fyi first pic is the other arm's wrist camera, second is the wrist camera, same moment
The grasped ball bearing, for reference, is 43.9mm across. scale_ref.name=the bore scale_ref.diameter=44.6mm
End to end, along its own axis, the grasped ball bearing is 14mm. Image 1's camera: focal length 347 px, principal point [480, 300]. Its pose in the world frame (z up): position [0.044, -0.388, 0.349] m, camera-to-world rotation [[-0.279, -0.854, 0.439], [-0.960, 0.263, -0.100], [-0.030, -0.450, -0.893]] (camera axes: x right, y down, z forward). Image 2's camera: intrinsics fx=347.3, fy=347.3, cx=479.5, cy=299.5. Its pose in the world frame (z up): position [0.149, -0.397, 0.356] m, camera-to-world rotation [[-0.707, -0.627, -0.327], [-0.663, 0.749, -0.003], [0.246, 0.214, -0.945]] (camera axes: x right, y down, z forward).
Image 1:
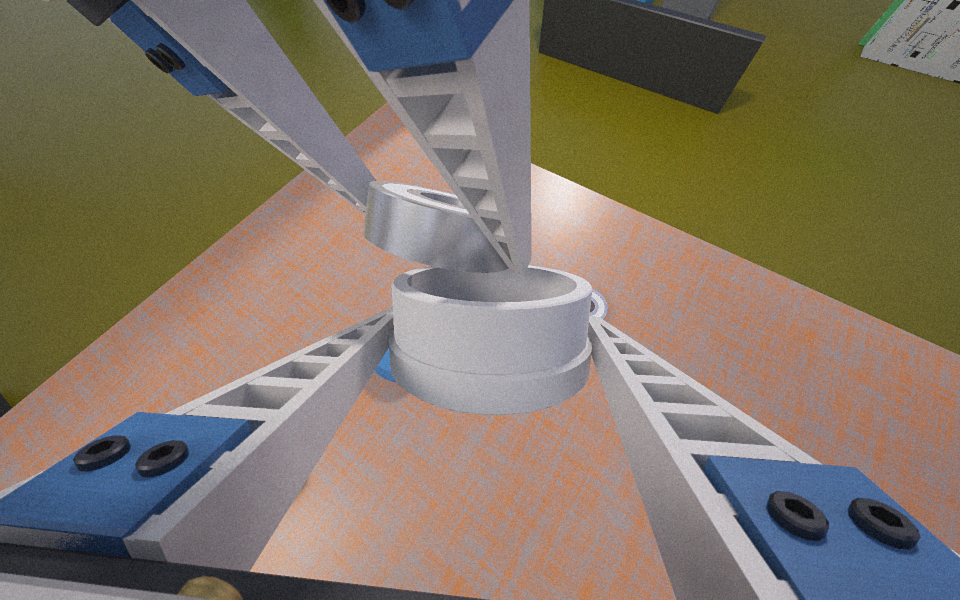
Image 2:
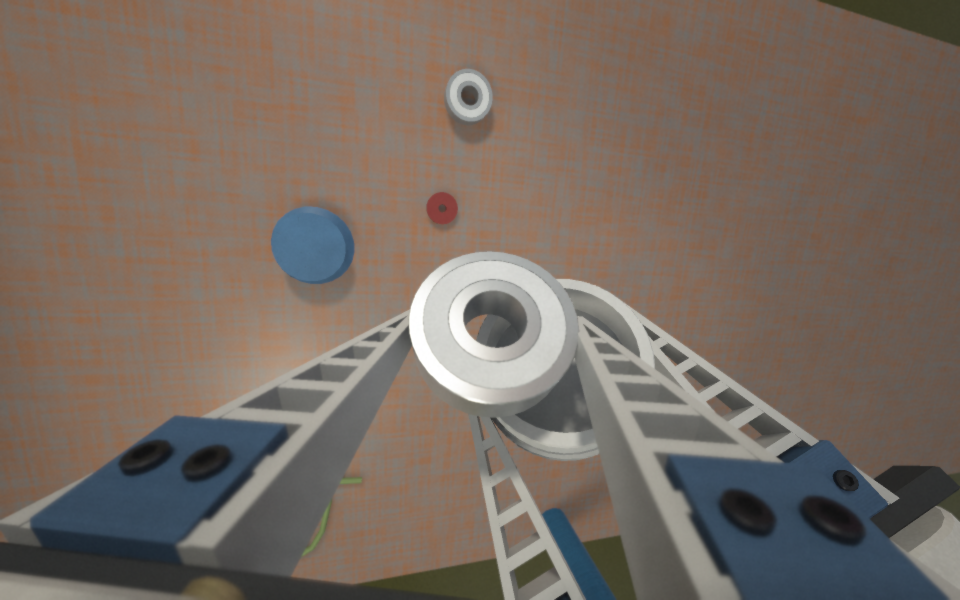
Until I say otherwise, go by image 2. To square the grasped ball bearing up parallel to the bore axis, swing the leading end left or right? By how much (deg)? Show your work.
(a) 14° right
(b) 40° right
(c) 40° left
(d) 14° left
Leading end at [490, 339]
10 mm back along its center line: [493, 324]
If it were straight, that would be at [484, 325]
The difference has a component of 9.0 px right
At about 3.75 px/mm, that's 9.0 / 3.75 = 2.4 mm
Its back end leans asin(2.4 / 10) = 14° that way, so its leading end points left
=> a
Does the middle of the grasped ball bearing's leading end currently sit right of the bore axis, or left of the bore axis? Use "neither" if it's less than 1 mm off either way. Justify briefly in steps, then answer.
Leading end at [490, 339], bore at [559, 353]
Gap along the axis ≈ 7.1 mm
Pushed straight in, it lands at [493, 348]
Its miss has a component of 65.1 px left
Scale that way ≈ 3.33 px/mm
Offset = 65.1 / 3.33 = 19.5 mm
=> left
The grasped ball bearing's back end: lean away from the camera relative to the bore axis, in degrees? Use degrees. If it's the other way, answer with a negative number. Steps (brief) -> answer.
Leading end at [490, 339]
10 mm back along its center line: [493, 324]
If it were straight, that would be at [484, 325]
The difference has a component of 0.8 px farther from the camera
At about 3.42 px/mm, that's 0.8 / 3.42 = 0.2 mm
Its back end leans asin(0.2 / 10) = 1° that way, so its leading end points closer to the camera
=> +1
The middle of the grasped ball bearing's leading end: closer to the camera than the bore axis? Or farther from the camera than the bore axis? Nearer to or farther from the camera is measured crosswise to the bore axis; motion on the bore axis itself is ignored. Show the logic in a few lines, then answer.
Image 2: leading end at [490, 339], bore at [559, 353]
Image 1: leading end at [439, 245], bore at [491, 279]
Let g be the gap along the axis, d the offset away from image 2's camera, and s the offset to the right in image 2
s ≈ -19.5 mm
In image 2 it looks 1.3 mm out along the axis: 0.34 g + 0.91 d + 0.25 s = 1.3
In image 1 it looks 9.6 mm out along the axis: 0.98 g + 0.19 d - 0.09 s = 9.6
Solving: g = 7.2 mm, d = 4.1 mm
=> farther
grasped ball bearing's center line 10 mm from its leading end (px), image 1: [446, 212]
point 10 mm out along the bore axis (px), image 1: [492, 241]
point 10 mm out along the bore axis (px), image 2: [561, 340]
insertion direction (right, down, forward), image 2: [0.17, 0.47, 0.87]
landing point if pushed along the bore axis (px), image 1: [440, 269]
